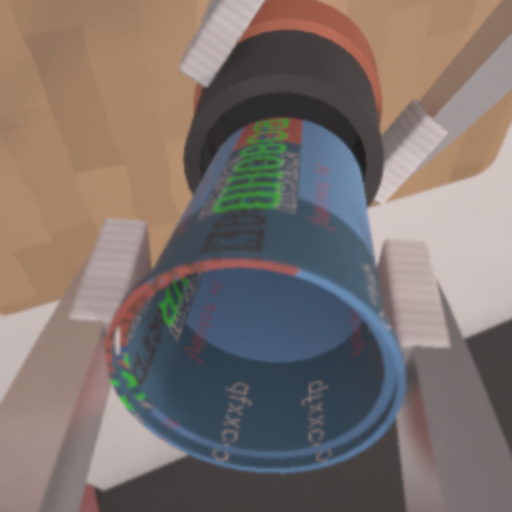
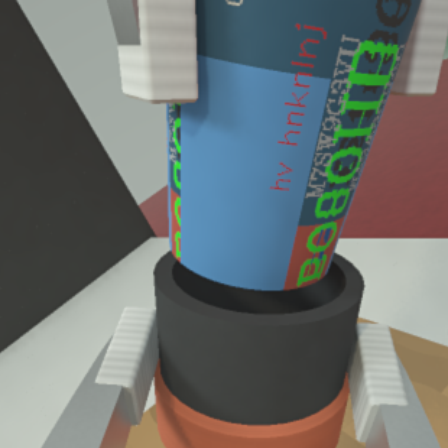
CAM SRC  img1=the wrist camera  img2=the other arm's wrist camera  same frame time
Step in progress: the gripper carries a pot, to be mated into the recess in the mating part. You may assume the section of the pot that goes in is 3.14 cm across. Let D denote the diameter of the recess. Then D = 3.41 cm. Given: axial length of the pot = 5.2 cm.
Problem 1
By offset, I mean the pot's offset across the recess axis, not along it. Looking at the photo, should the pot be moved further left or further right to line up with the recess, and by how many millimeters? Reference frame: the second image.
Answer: Further right, 2.0 mm
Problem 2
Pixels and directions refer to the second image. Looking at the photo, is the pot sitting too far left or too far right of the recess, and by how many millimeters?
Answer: Too far left, 2.0 mm
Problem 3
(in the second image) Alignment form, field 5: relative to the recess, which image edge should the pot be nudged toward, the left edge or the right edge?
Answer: Right edge
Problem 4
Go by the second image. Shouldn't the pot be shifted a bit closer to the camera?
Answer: Yes
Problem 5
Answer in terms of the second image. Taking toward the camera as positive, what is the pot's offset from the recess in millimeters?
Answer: -1.8 mm
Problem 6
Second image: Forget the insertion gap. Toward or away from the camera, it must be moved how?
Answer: Toward the camera
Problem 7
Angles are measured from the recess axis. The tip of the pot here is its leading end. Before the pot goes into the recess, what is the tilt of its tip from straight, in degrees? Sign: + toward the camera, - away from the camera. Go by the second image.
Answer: -3°
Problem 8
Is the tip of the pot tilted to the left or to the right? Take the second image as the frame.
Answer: The tip is tilted to the left.
